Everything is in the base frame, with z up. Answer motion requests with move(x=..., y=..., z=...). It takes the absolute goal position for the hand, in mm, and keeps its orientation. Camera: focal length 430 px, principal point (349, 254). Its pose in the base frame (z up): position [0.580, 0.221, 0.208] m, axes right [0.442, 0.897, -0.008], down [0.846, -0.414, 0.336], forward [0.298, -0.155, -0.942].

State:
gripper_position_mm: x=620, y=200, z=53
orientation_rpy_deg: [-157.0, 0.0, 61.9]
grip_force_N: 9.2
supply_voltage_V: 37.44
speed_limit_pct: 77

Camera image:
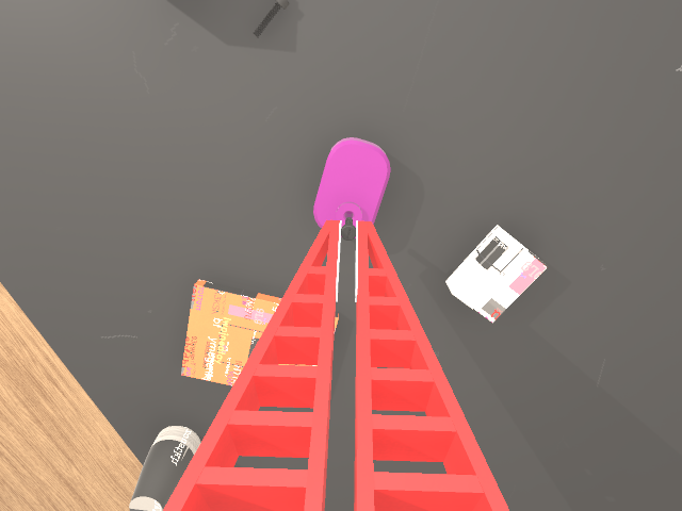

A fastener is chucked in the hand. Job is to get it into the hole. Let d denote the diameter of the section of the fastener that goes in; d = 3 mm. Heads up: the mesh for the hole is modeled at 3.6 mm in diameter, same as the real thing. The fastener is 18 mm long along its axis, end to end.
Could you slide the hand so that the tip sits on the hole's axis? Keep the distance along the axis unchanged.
move(x=620, y=200, z=53)
